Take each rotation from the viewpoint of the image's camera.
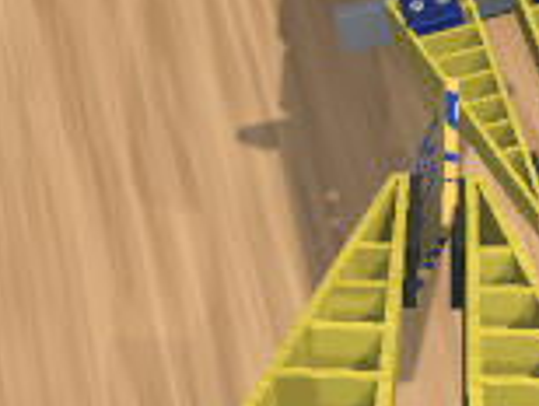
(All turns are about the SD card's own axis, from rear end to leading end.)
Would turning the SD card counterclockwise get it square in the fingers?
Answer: Yes

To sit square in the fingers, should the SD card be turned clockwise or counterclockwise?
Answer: Counterclockwise
